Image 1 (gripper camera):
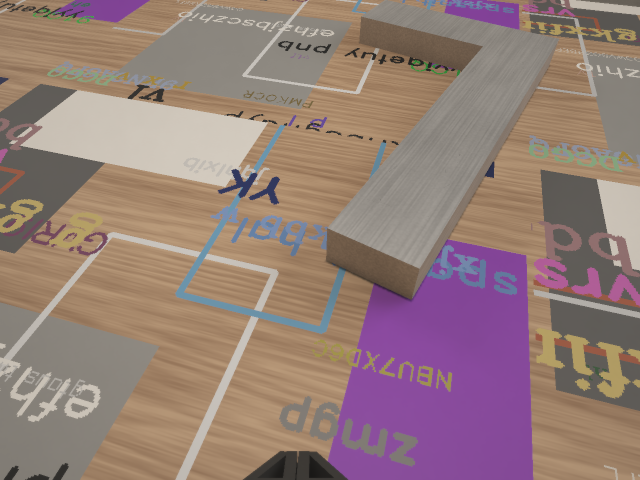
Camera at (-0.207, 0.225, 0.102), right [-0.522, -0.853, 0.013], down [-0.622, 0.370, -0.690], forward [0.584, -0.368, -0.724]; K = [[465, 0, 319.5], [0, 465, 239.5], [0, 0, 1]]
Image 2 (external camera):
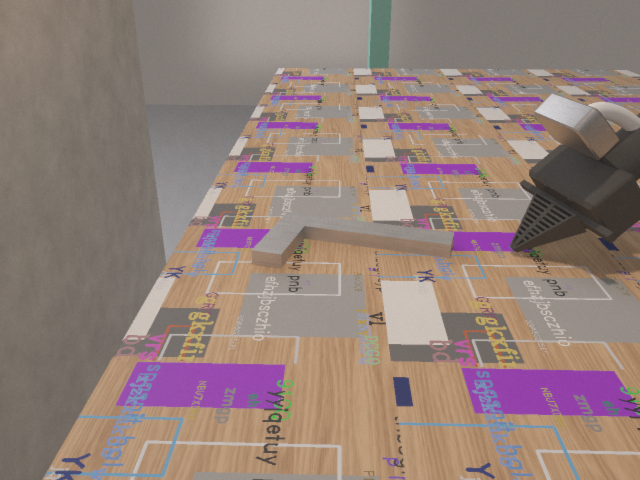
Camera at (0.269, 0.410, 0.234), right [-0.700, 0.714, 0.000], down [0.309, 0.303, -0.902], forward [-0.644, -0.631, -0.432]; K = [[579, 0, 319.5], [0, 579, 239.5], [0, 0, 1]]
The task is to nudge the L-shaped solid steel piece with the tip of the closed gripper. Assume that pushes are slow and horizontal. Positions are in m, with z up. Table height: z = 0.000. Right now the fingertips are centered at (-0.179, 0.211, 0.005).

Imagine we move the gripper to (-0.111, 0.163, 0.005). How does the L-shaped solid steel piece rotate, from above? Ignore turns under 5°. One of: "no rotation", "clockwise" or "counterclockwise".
clockwise

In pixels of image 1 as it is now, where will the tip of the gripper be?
(323, 190)

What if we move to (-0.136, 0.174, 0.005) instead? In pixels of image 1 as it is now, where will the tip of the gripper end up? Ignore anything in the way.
(338, 253)

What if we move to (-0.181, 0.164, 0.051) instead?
(555, 218)

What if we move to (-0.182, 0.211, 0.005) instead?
(305, 476)
